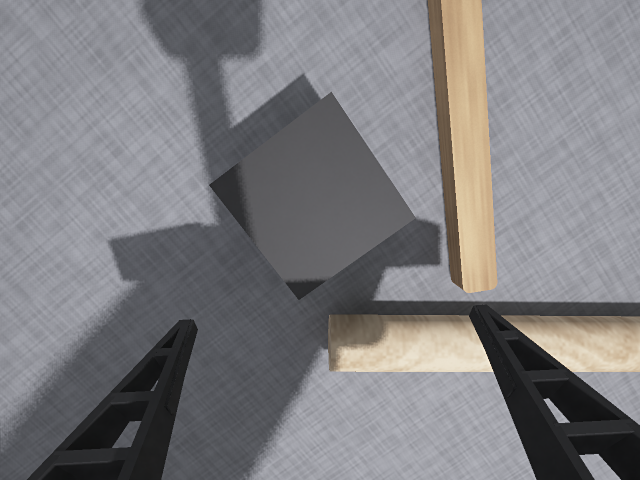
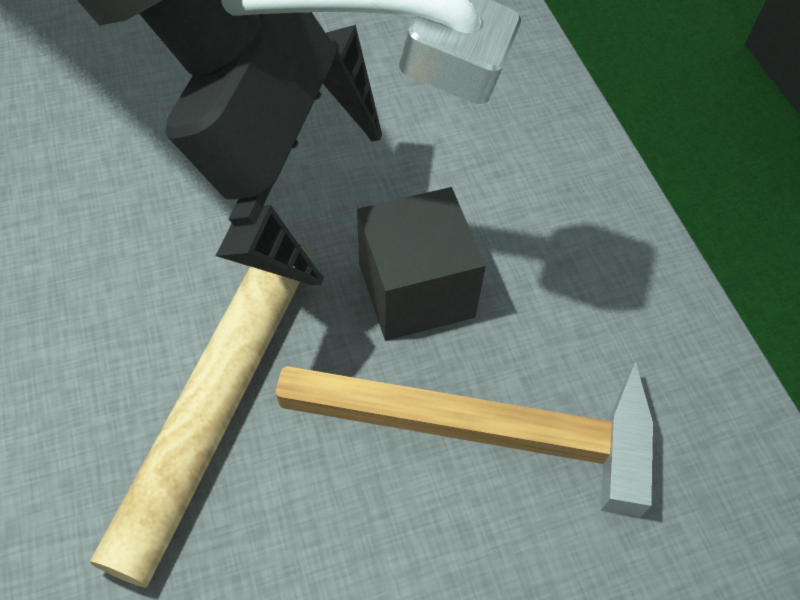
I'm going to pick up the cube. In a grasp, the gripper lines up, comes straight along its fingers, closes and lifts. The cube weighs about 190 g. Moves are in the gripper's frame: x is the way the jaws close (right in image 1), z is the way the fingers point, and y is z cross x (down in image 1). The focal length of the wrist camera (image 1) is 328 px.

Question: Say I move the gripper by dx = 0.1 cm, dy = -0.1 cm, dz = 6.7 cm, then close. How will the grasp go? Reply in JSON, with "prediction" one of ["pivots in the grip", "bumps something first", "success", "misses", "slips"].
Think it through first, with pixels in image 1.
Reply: Open fingertips: (229, 214) and (422, 205)
Their height above the table: 2.2 cm
Way in: clear.
The fingers overlap it by 4.5 cm from their tips.
Width at the pads: 7.3 cm
Once gripped, the pads press on it about 15° from head-on.
Weight: about 190 g
Center of mass: (313, 197)
The pads can hold that.
Answer: {"prediction": "success"}
